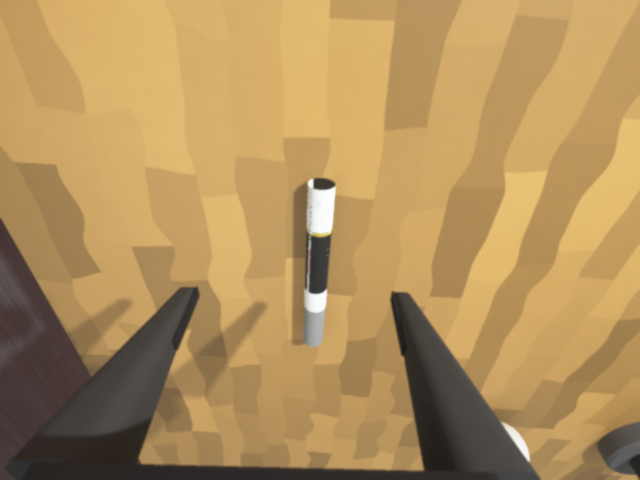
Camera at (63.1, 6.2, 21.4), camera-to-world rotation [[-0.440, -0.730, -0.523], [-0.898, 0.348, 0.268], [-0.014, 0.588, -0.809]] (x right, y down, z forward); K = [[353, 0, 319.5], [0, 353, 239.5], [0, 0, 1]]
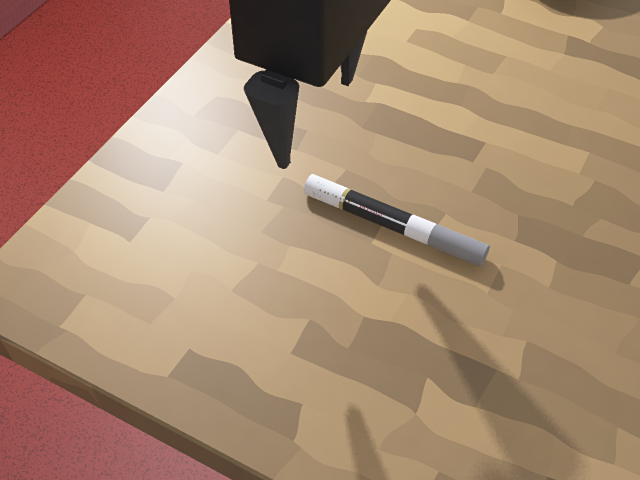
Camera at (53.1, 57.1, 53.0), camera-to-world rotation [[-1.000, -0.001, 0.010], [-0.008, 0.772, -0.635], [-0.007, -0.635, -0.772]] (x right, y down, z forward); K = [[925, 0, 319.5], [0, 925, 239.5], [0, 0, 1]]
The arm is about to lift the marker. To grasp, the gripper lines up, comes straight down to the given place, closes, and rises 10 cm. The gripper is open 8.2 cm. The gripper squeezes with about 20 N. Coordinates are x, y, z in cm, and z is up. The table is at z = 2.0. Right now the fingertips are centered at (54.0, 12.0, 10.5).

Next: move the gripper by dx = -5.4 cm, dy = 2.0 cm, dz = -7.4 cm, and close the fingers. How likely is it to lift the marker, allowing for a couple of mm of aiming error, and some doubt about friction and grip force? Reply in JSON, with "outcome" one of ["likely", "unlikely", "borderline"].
{"outcome": "borderline"}

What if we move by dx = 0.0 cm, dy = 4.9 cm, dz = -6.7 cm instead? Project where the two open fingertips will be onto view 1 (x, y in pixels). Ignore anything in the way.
(166, 239) and (299, 242)

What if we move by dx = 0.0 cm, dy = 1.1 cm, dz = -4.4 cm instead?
(206, 239) and (358, 243)

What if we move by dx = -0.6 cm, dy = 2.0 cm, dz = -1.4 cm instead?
(182, 292) and (352, 296)

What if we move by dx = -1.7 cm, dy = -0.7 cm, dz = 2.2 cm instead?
(224, 353) and (430, 358)

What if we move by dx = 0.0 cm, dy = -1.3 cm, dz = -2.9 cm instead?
(238, 239) and (408, 243)

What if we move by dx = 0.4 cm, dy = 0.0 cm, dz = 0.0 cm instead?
(192, 284) and (387, 288)
